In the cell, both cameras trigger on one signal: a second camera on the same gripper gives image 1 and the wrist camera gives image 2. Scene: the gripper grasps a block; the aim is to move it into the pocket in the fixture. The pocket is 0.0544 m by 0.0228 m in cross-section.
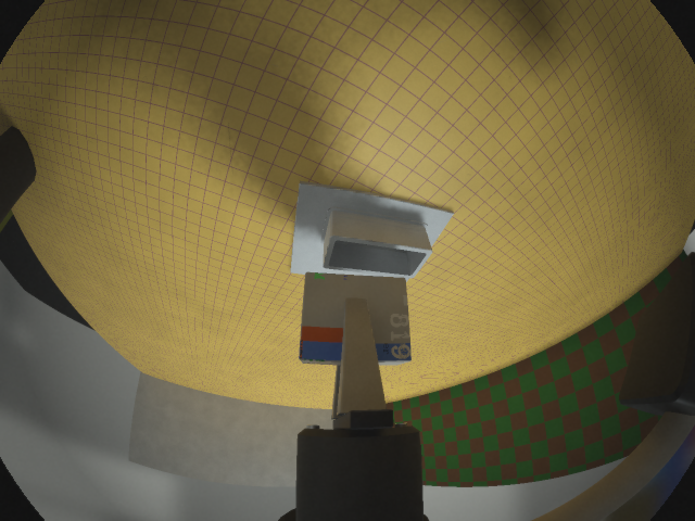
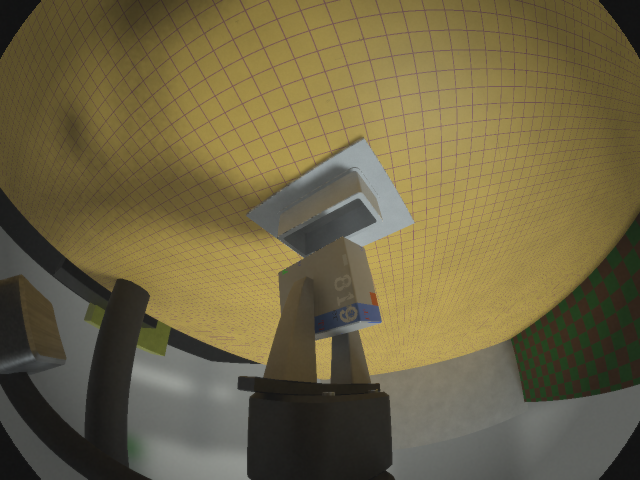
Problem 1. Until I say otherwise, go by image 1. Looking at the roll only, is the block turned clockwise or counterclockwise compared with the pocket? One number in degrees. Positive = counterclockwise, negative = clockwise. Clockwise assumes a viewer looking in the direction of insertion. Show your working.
Across its leading end, its midline runs from (307, 280) to (399, 285)
Matched to the pocket, that would run from (307, 277) to (397, 287)
So it's rolled about 7° counterclockwise
So: 7
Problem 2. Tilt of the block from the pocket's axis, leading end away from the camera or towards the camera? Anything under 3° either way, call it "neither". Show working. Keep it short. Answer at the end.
If it were straight, the block would be seen about 57° from end-on
It's seen about 67° from end-on
Its back end leans 67 - 57 = 10° away from the camera, so its leading end points towards the camera
So: towards
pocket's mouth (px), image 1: (377, 259)
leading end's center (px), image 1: (354, 282)
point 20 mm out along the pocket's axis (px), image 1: (381, 289)
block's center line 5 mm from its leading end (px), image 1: (354, 291)
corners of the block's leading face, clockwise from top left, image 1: (306, 271), (404, 277), (394, 291), (307, 287)
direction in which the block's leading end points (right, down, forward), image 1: [0.01, -0.88, 0.47]
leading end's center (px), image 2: (318, 260)
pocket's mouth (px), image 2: (328, 230)
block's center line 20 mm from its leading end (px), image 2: (323, 292)
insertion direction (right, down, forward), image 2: [-0.02, -0.77, 0.64]
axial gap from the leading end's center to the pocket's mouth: 13.0 mm
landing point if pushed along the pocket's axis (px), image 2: (318, 244)
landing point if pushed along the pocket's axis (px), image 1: (353, 264)
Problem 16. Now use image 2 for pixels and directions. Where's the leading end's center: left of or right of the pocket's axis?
left
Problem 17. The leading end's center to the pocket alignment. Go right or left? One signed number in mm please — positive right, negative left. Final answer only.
6.7
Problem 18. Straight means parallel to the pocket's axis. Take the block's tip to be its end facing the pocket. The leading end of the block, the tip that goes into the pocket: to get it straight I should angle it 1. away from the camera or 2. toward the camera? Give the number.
1
